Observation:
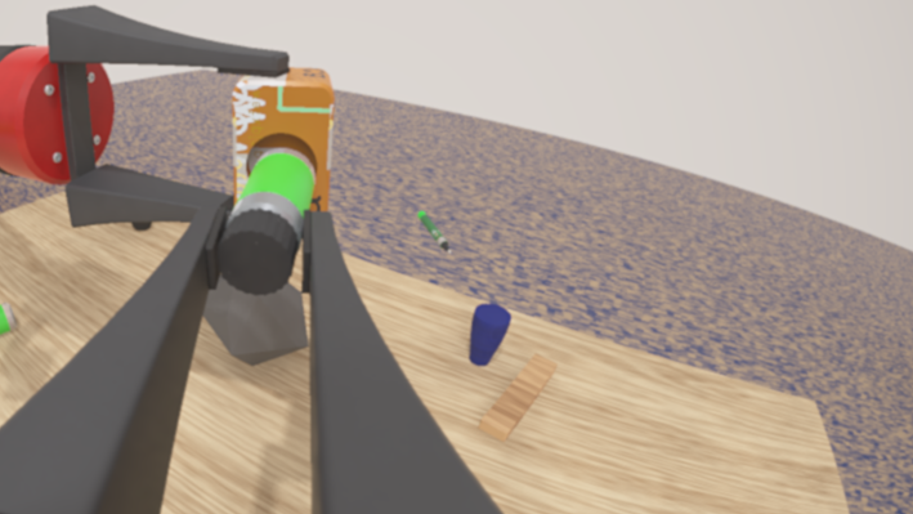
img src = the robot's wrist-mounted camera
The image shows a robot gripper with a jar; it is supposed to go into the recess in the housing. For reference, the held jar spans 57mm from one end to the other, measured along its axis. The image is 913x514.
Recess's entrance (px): (281, 167)
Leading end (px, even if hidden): (285, 174)
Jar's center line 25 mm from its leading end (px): (273, 207)
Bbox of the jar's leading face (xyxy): [260, 151, 310, 197]
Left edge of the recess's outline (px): (245, 162)
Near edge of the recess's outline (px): (285, 133)
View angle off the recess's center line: 21°
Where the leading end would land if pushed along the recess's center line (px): (285, 173)
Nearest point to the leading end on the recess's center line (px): (281, 168)
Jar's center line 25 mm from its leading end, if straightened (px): (281, 203)
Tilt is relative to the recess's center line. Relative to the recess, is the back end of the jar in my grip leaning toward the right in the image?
No
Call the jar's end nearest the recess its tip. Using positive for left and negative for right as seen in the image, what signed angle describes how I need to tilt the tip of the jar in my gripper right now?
6°
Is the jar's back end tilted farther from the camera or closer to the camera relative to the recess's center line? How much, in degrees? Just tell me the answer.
4° farther
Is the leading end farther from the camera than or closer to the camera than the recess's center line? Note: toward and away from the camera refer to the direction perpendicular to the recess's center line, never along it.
Farther
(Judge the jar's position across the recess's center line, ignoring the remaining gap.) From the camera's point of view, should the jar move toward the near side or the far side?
Toward the near side.
